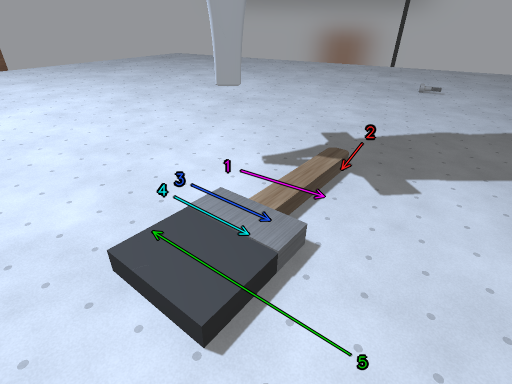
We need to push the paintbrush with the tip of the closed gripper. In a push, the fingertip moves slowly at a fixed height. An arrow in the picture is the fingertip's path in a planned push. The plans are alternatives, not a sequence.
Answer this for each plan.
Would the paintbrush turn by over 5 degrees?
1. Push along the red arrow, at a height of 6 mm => No
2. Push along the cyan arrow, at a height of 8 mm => Yes
